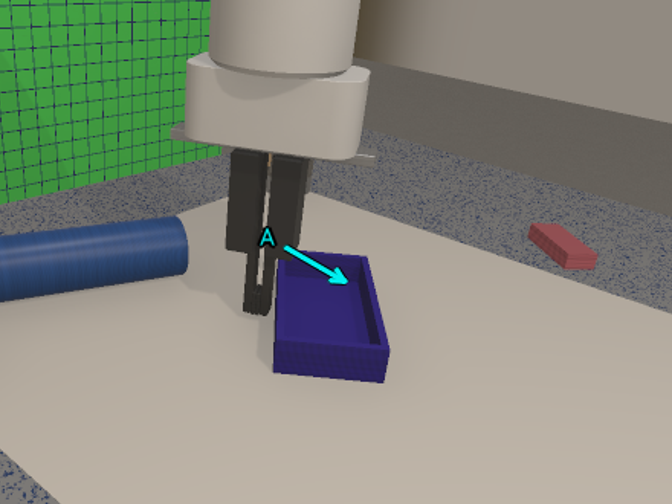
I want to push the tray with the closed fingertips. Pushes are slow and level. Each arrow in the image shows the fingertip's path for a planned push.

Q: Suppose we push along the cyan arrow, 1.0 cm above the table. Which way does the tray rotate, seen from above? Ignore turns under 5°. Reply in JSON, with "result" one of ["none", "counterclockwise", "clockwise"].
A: {"result": "clockwise"}
